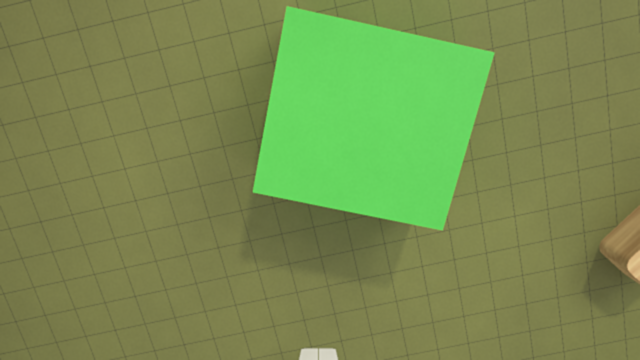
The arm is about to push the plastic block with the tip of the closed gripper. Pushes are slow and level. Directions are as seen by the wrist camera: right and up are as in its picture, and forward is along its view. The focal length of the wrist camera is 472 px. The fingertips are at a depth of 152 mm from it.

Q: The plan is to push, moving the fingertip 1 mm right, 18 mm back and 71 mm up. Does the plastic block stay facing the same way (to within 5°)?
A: No.
